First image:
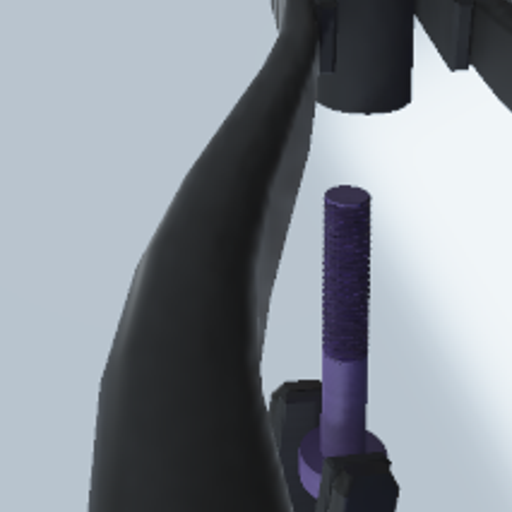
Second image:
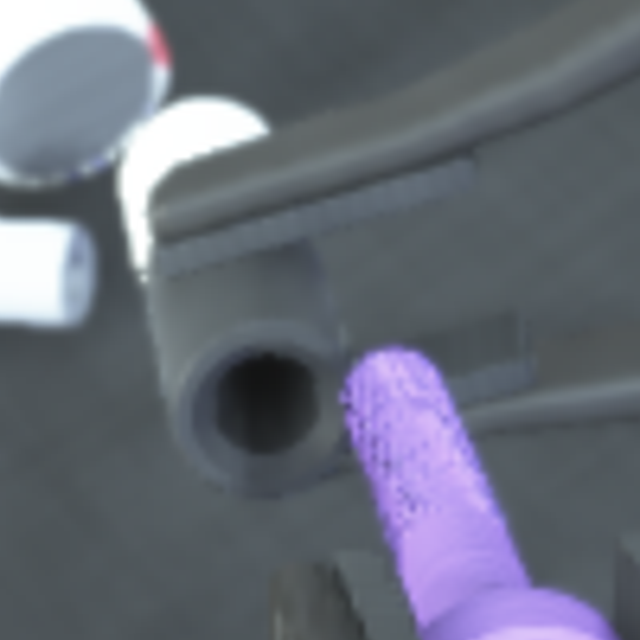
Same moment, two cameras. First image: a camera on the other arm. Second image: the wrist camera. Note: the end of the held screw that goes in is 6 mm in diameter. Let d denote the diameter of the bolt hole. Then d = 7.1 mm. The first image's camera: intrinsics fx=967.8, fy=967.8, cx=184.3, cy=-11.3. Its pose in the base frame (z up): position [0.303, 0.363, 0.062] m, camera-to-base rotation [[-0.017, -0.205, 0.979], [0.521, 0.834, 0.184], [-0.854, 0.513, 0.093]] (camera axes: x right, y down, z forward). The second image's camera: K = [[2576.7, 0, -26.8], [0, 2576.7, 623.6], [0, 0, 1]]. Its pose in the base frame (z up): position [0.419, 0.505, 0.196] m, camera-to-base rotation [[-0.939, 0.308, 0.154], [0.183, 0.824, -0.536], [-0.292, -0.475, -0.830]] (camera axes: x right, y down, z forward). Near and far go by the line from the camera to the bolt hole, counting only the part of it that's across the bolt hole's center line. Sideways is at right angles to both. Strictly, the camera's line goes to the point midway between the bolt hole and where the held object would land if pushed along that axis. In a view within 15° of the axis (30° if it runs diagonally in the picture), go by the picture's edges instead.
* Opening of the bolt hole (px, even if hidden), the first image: (361, 99)
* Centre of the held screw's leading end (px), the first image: (347, 194)
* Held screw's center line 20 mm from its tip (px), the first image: (345, 340)
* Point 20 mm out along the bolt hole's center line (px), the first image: (359, 243)
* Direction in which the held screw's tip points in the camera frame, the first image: [-0.02, -0.98, -0.21]
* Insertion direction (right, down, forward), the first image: [-0.02, -0.98, -0.21]
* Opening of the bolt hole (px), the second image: (268, 413)
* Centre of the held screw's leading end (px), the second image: (391, 393)
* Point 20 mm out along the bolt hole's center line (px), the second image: (308, 553)
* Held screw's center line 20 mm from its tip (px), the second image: (450, 543)
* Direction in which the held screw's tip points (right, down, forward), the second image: [-0.01, -0.47, 0.88]
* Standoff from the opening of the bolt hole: 0.0097 m
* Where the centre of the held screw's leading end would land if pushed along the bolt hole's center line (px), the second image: (367, 333)
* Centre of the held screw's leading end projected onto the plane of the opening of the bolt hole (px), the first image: (348, 119)

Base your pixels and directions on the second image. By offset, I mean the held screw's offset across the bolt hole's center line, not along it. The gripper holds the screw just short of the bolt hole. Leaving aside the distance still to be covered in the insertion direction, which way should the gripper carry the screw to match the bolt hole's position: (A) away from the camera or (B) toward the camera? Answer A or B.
A

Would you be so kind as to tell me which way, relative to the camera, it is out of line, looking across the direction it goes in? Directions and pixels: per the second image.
Toward the camera

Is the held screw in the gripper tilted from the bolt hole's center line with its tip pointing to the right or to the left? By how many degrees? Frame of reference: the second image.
0 degrees

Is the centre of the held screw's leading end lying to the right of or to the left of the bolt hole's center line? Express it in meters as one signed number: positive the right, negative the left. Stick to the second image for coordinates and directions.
0.0074

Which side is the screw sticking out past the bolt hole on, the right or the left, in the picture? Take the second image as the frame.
right
